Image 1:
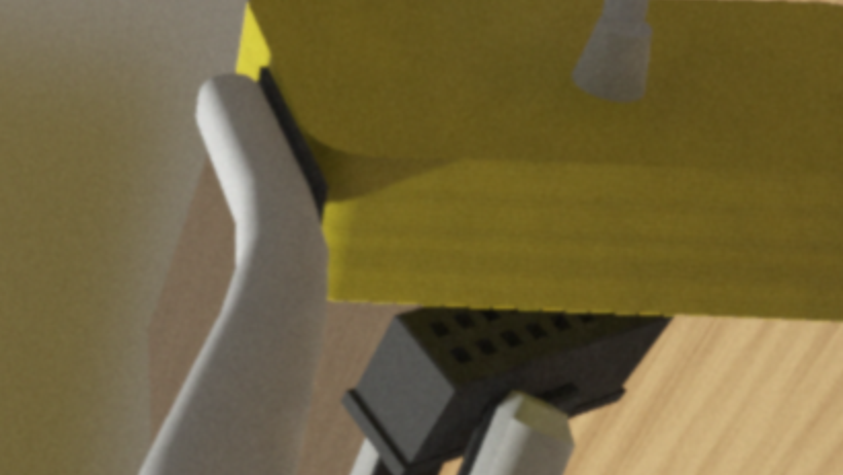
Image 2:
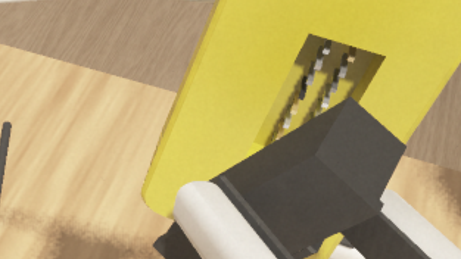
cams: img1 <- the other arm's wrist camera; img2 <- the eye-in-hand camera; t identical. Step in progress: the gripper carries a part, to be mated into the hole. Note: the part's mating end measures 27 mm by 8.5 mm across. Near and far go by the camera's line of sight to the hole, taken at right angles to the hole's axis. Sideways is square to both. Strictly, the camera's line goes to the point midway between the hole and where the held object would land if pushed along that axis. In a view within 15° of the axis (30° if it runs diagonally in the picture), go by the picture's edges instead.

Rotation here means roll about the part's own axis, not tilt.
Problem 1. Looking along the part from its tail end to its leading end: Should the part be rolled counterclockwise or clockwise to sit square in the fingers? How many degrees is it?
Counterclockwise, 25°
